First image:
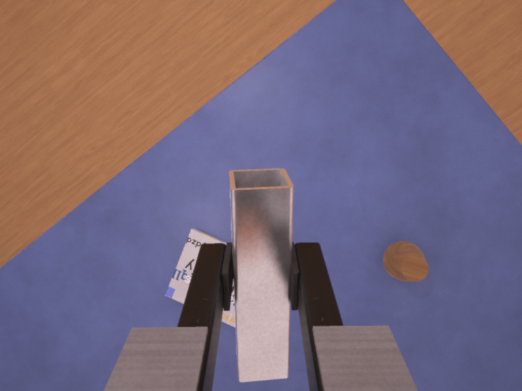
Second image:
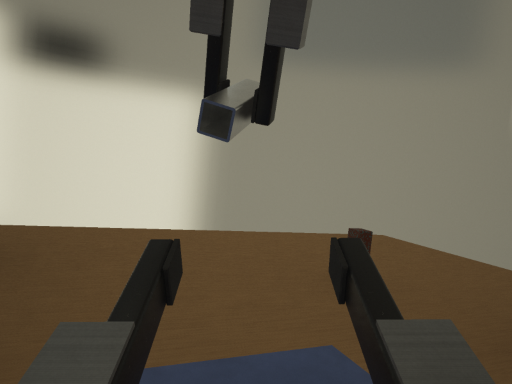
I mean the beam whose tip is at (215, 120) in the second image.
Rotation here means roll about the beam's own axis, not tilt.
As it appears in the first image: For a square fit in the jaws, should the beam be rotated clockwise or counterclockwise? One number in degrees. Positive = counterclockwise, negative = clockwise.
-6
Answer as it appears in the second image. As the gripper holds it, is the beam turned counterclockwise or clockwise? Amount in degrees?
6° clockwise
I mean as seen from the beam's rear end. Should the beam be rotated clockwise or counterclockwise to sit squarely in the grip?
Clockwise
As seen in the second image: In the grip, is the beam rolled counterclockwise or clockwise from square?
Clockwise
